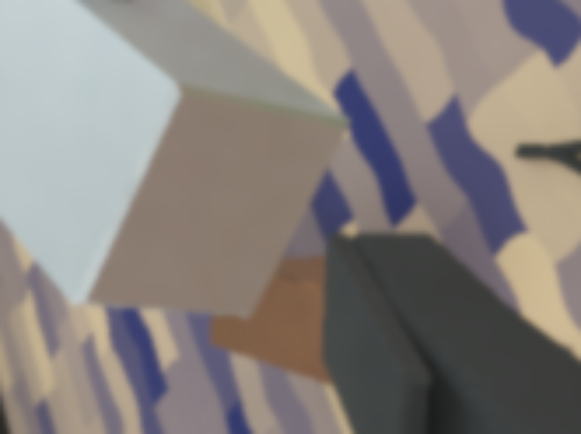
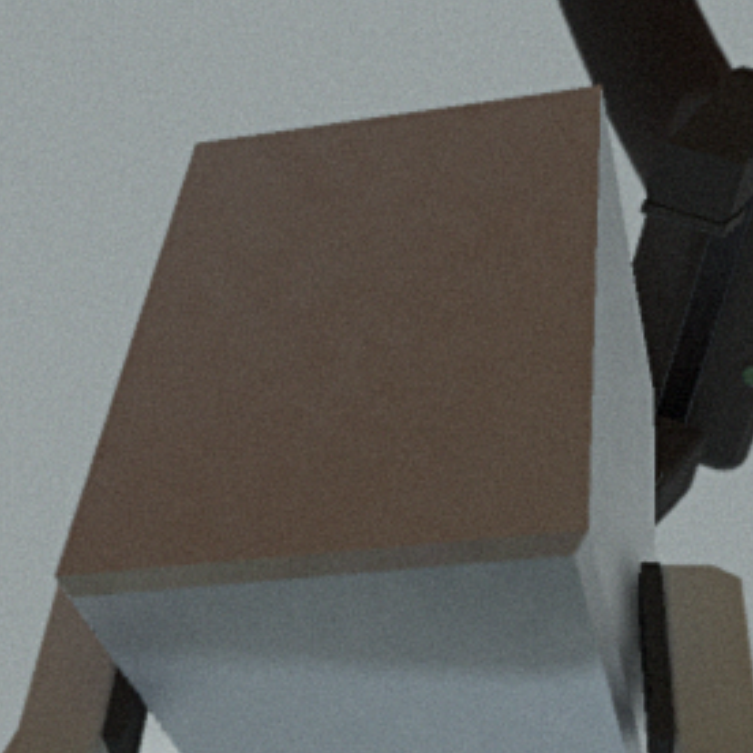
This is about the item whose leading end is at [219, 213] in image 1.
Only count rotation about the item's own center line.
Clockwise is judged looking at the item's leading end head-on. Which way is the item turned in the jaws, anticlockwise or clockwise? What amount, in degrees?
Clockwise, 11°

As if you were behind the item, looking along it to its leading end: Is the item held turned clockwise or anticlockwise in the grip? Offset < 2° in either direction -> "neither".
Anticlockwise

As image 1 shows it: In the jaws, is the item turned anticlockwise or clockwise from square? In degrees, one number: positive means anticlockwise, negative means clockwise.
-11
